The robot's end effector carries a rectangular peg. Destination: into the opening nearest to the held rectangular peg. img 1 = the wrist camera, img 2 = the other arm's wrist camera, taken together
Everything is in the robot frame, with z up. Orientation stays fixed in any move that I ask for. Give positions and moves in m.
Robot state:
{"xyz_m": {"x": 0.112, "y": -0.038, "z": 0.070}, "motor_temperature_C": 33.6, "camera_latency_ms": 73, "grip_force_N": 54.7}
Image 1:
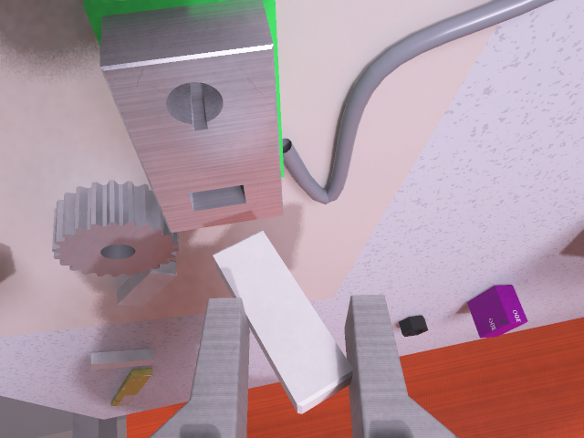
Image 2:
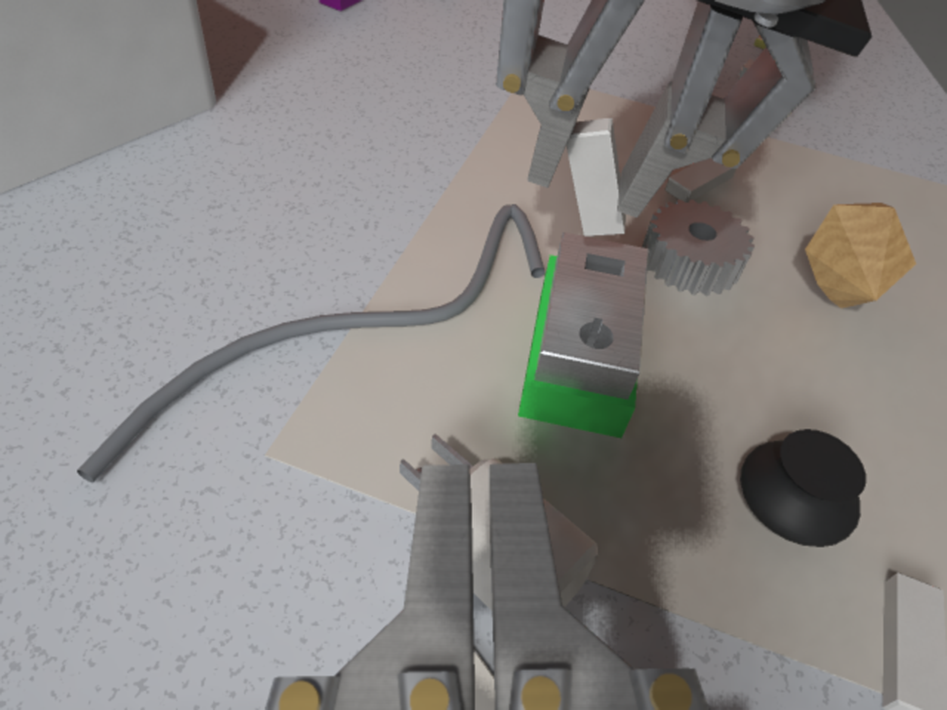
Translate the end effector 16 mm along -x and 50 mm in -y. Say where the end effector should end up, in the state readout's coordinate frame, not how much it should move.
{"x": 0.096, "y": -0.088, "z": 0.070}
